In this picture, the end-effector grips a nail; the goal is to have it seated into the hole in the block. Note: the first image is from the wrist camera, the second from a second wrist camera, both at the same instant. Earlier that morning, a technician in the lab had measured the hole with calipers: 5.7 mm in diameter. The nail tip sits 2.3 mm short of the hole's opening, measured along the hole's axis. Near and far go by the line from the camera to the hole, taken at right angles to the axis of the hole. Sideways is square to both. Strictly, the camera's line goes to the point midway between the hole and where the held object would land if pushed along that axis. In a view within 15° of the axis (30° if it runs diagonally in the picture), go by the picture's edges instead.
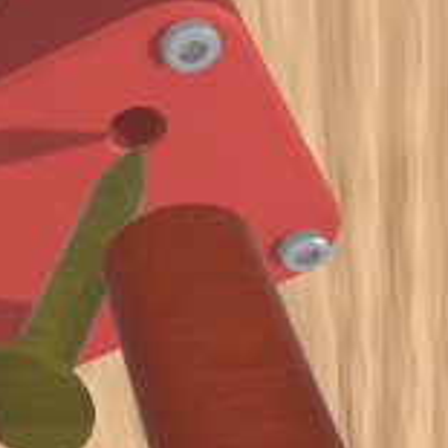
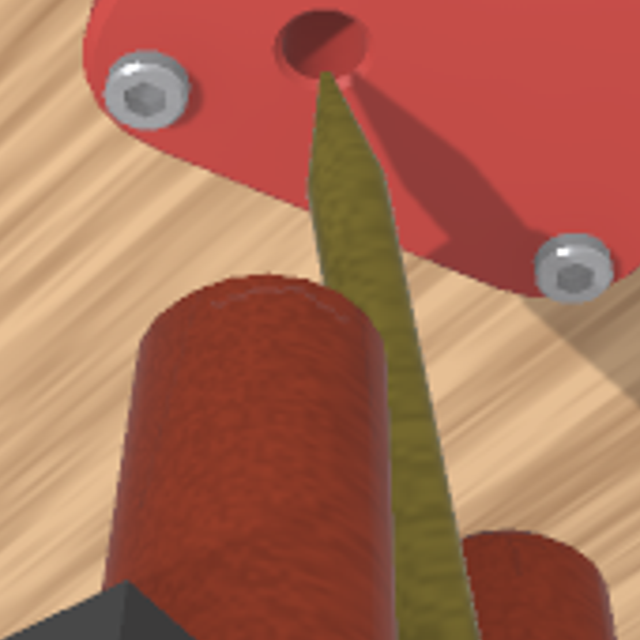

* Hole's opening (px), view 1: (135, 131)
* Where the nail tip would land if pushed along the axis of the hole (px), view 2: (325, 52)
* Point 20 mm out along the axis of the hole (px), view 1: (188, 280)
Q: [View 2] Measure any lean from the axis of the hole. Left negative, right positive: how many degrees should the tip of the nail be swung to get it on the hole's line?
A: 10°
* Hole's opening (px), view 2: (324, 50)
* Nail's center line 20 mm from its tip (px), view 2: (384, 388)
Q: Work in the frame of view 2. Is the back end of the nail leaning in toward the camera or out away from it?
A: away
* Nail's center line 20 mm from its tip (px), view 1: (82, 272)
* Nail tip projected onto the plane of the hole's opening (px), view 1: (134, 131)
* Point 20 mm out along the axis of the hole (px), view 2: (321, 271)
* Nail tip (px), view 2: (325, 73)
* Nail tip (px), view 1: (139, 146)
